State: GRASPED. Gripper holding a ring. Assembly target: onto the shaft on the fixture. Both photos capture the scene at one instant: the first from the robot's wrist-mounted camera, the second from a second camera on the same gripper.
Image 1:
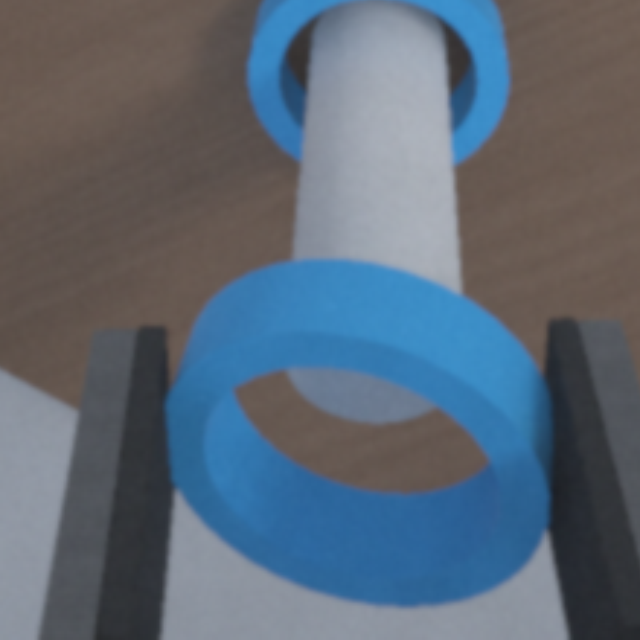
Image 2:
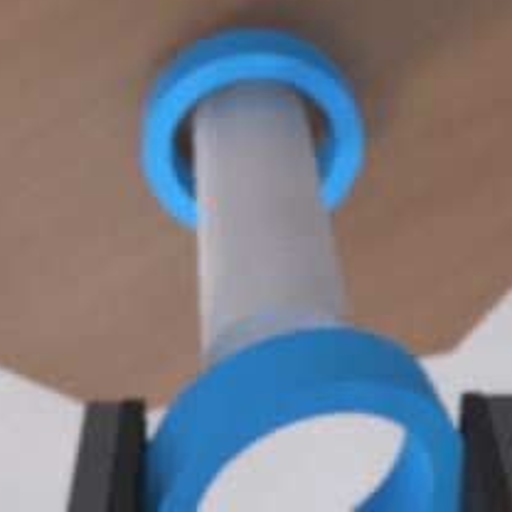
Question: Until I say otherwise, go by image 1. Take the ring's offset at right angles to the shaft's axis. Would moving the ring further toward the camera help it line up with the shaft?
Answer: No
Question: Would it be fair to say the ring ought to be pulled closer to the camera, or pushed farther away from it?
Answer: pushed
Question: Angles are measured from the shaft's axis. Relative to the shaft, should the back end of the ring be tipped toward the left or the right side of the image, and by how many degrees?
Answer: Toward the right side, 9.3 degrees
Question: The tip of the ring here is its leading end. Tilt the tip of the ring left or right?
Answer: Left
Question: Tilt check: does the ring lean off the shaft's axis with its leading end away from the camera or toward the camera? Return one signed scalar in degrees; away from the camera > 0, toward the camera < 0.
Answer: -1.6
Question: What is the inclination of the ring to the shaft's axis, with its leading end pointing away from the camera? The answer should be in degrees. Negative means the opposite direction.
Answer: -1.6
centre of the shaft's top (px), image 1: (374, 358)
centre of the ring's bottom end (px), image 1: (365, 395)
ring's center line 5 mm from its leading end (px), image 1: (353, 453)
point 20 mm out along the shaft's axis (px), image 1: (371, 595)
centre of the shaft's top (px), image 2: (280, 366)
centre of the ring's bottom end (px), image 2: (294, 450)
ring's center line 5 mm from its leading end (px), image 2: (309, 494)
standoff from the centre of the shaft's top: 6.8 mm
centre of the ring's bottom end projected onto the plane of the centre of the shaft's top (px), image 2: (287, 393)
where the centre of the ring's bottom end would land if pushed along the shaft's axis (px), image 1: (367, 326)
